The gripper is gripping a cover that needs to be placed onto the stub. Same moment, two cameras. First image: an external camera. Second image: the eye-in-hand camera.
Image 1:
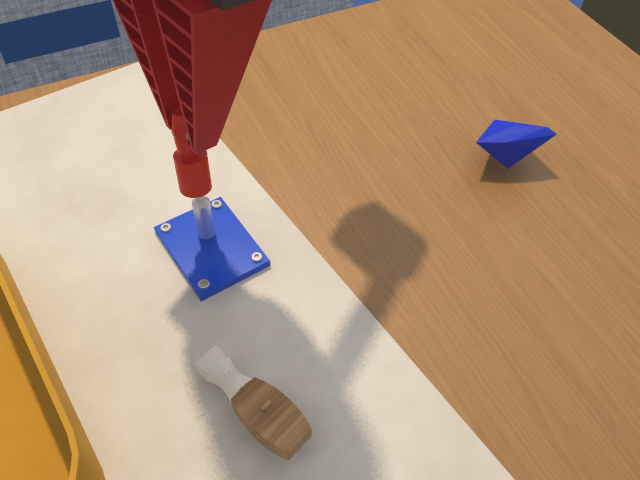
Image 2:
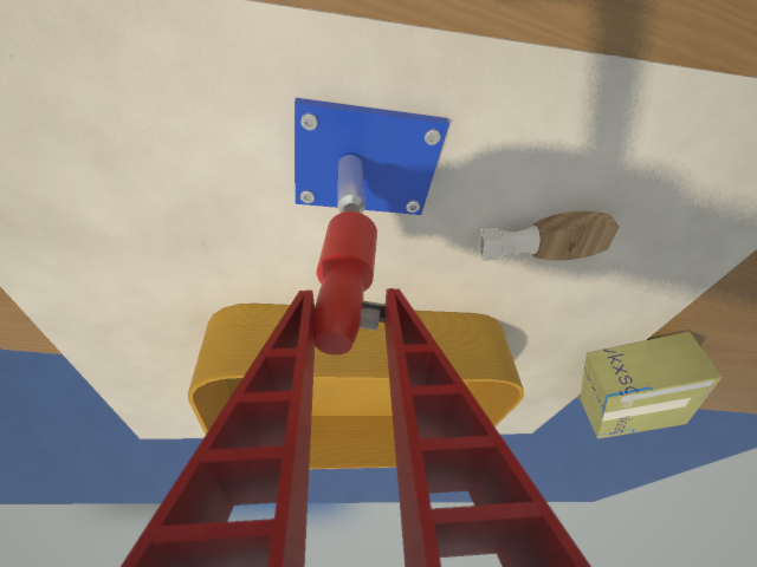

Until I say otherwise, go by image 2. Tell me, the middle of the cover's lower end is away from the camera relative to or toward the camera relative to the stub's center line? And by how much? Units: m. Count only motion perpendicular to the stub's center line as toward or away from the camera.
Away, 0.001 m

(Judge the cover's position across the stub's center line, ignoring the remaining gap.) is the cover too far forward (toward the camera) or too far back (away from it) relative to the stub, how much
too far back, 1 mm

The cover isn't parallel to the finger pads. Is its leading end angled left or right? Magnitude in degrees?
Right, 7.0 deg

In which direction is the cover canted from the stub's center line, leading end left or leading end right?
Right

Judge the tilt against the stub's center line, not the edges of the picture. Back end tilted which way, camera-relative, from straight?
Toward the camera.

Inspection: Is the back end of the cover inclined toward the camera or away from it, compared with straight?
The back end is inclined 4.6° toward the camera.
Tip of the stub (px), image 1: x=200, y=199
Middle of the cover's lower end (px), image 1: x=195, y=188
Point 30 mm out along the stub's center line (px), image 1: x=192, y=159
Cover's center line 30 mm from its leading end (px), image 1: x=187, y=140
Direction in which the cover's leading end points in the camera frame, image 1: [-0.01, 0.72, 0.69]
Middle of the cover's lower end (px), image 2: x=352, y=232
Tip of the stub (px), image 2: x=351, y=209
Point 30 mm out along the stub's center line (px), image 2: x=353, y=271
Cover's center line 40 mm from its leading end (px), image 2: x=336, y=322
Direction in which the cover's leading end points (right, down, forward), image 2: [0.05, -0.69, 0.72]
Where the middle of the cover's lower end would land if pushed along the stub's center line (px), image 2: x=352, y=213
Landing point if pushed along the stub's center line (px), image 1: x=198, y=200
